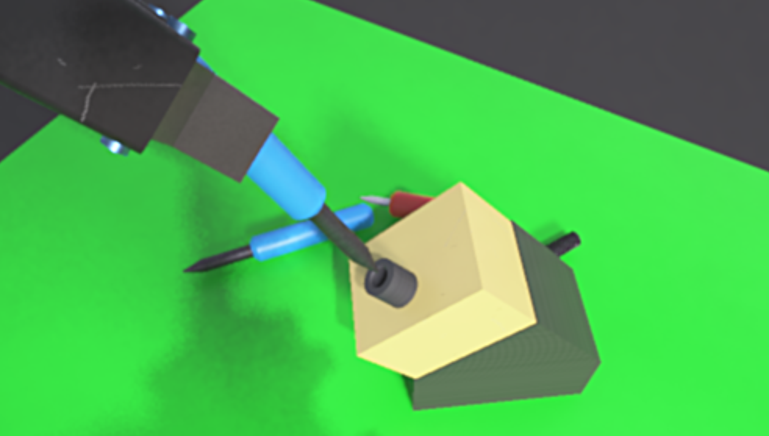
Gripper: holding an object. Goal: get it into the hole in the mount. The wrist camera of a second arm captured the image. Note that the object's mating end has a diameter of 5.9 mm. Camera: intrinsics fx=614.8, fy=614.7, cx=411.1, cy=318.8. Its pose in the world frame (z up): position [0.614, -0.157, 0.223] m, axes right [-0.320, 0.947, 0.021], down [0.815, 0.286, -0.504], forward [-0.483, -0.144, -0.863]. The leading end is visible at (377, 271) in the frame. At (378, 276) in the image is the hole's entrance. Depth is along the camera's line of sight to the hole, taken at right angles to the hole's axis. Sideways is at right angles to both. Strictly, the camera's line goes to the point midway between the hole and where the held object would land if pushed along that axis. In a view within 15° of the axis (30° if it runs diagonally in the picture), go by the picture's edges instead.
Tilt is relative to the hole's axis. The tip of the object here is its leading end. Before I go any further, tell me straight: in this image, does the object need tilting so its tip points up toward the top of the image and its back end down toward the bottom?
Yes
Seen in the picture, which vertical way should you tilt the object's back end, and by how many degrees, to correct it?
Down, 13°
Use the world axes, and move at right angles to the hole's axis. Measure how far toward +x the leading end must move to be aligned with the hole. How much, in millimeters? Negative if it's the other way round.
-1
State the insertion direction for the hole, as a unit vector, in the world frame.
[-0.28, 0.60, -0.75]
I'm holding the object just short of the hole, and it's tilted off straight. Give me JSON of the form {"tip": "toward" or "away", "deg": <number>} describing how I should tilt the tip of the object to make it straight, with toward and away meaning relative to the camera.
{"tip": "toward", "deg": 3}
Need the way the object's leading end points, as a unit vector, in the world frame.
[-0.11, 0.51, -0.85]
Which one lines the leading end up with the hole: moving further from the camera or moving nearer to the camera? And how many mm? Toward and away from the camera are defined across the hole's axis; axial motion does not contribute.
3 mm further
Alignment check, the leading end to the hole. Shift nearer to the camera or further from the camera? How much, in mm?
3 mm further
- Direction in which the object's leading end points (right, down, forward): [0.50, 0.48, 0.72]
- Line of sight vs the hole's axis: 50°
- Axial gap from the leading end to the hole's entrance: 4 mm
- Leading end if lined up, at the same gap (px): (368, 271)
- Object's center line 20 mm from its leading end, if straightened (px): (325, 243)
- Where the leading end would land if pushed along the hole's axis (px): (387, 276)
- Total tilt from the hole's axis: 13°
